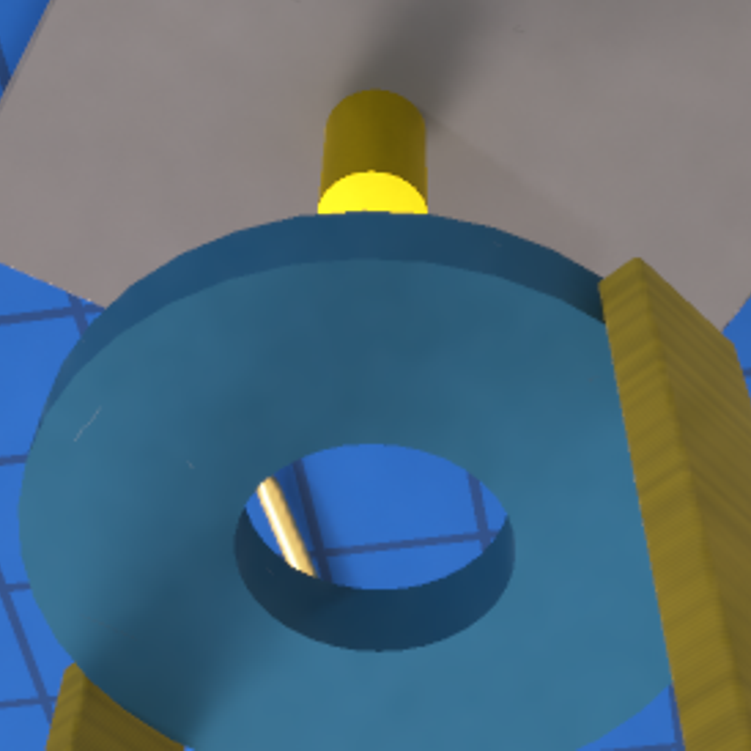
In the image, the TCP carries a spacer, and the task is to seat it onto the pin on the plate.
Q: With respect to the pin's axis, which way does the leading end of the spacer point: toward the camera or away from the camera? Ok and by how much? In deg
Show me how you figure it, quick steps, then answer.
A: Leading end at [376, 492]
10 mm back along its center line: [373, 595]
If it were straight, that would be at [373, 595]
The difference has a component of 0.2 px away from the camera
At about 9.88 px/mm, that's 0.2 / 9.88 = 0.0 mm
Its back end leans asin(0.0 / 10) = 0° that way
Answer: 0°

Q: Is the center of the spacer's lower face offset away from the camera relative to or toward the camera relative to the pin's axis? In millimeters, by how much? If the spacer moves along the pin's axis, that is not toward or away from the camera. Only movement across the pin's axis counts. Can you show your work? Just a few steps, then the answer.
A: Leading end at [376, 492], pin at [372, 218]
Gap along the axis ≈ 38.3 mm
Pushed straight on, it lands at [383, 211]
Its miss has a component of 7.6 px toward the camera
Scale that way ≈ 8.02 px/mm
Offset = 7.6 / 8.02 = 0.9 mm
Answer: toward, 0.9 mm

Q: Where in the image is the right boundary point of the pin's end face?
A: [427, 220]

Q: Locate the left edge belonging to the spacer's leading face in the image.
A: [37, 479]

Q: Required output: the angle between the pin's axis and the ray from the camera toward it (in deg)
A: 35°

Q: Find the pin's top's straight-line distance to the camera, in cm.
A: 15.5 cm
